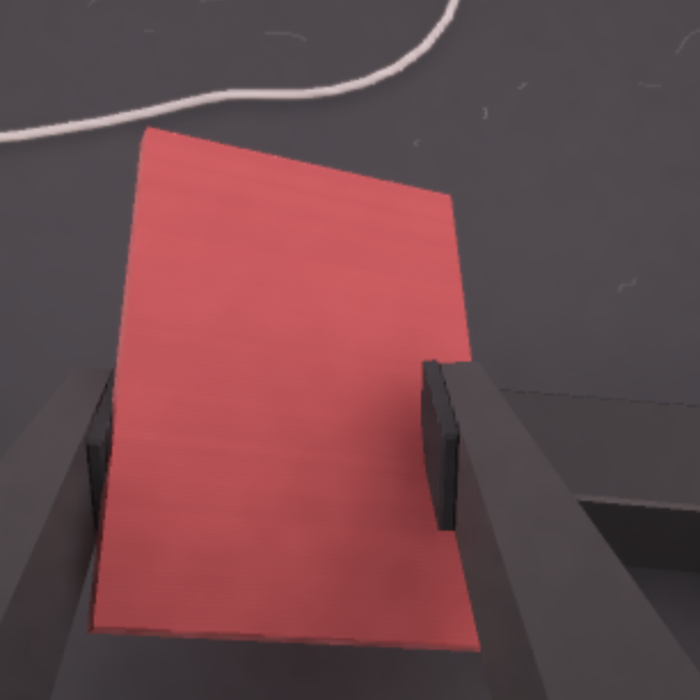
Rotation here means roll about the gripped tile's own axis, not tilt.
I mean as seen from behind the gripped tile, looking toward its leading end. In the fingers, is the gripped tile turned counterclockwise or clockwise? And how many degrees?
clockwise, 22.4°
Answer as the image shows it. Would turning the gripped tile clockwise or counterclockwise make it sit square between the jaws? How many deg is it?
counterclockwise, 22.4°
